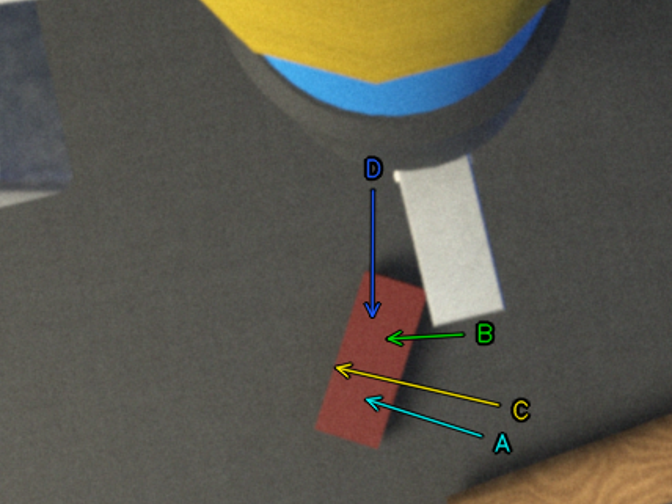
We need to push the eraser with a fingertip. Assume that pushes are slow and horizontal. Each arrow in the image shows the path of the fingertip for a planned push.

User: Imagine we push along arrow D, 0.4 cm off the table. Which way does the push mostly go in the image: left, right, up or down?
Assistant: down

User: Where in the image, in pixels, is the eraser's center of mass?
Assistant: (372, 358)

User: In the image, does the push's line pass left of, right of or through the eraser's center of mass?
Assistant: Through it

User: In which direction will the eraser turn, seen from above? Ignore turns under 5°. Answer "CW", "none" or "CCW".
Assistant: none
